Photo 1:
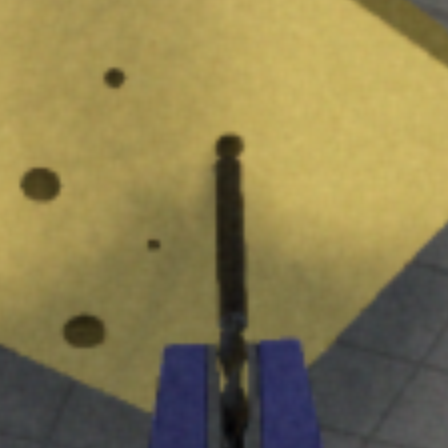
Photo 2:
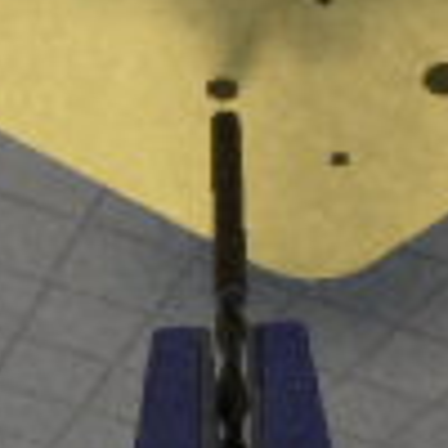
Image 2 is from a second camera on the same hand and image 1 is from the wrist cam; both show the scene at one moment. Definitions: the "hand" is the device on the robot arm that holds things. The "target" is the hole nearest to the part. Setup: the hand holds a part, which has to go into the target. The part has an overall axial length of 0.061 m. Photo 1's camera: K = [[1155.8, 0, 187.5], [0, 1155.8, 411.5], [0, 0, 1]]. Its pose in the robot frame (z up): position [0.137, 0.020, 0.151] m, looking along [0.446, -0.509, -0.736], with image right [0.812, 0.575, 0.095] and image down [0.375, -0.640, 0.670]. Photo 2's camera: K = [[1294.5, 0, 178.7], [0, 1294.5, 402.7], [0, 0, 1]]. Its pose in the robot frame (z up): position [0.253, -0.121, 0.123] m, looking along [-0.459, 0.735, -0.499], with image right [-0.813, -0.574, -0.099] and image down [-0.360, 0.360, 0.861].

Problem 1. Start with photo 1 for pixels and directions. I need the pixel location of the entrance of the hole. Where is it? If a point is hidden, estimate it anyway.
(229, 147)
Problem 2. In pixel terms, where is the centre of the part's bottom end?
(228, 164)
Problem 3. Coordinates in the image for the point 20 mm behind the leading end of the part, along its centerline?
(231, 277)
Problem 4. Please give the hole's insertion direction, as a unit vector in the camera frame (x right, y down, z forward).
[-0.09, -0.67, 0.74]
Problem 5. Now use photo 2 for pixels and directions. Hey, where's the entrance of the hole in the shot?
(222, 90)
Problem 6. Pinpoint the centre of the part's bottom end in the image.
(225, 119)
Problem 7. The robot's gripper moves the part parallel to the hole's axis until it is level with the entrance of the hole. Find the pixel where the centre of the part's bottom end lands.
(228, 90)
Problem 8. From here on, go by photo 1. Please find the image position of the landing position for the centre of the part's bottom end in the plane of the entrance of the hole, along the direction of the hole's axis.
(224, 147)
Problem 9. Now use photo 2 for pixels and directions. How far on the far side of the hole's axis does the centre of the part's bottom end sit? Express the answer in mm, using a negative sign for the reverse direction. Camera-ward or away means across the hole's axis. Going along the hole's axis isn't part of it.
0.0
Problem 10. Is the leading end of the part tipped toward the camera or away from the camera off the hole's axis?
Away
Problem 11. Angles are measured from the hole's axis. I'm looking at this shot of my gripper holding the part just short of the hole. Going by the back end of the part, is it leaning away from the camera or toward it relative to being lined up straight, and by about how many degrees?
Toward the camera, 9°
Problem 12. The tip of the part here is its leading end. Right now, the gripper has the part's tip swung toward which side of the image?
Left
